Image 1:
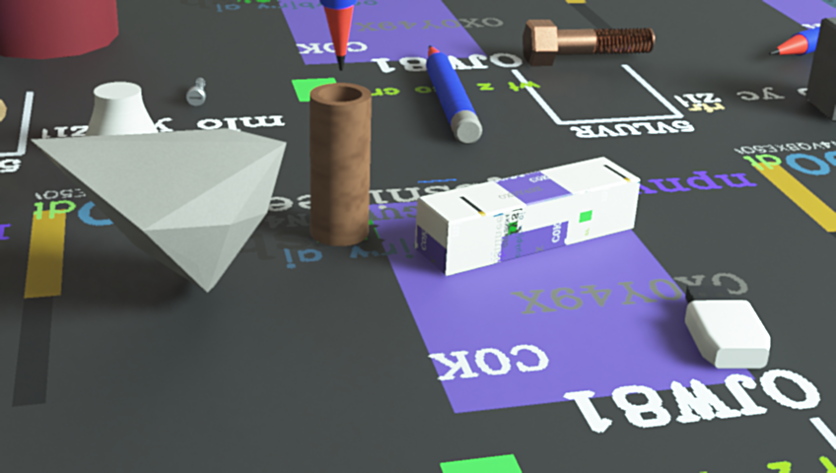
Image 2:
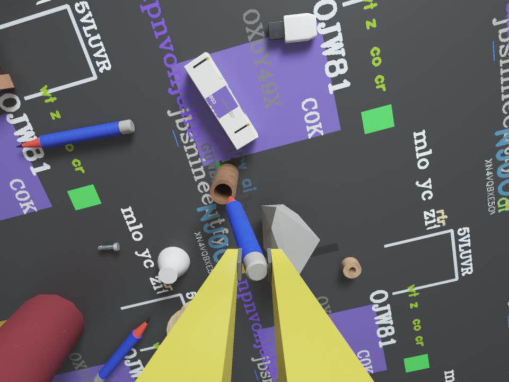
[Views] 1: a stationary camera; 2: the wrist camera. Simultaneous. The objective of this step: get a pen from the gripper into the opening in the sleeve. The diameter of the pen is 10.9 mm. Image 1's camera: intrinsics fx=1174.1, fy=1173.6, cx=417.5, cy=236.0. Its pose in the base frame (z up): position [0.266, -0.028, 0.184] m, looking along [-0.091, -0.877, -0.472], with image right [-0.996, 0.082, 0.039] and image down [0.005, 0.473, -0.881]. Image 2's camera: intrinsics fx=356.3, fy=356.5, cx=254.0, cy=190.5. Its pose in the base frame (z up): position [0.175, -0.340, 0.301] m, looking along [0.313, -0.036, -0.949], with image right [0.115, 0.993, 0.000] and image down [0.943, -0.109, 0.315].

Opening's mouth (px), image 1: (340, 93)
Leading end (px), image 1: (341, 70)
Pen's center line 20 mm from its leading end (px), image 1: (338, 11)
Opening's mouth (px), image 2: (222, 192)
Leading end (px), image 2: (229, 195)
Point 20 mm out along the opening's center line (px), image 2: (220, 201)
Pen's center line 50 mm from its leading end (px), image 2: (240, 225)
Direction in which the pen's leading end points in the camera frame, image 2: [-0.20, -0.34, 0.92]
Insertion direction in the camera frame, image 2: [0.00, -0.32, 0.95]
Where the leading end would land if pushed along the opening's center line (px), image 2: (230, 191)
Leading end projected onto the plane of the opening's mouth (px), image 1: (340, 100)

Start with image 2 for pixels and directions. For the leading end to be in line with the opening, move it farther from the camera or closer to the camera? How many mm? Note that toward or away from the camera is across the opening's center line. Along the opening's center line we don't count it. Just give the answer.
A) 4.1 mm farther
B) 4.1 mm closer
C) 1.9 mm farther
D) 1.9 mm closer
C

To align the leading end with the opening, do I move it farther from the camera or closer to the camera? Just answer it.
Farther

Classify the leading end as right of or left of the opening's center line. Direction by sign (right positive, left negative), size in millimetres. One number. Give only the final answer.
5.1
